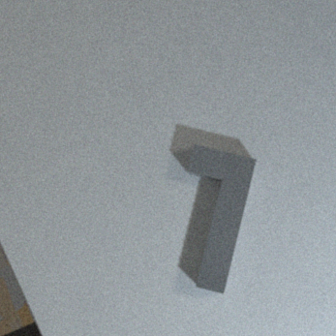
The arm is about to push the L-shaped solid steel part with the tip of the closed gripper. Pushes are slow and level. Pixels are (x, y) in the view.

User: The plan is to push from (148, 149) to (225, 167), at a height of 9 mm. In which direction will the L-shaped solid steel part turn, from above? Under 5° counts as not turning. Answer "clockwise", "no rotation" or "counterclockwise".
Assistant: clockwise
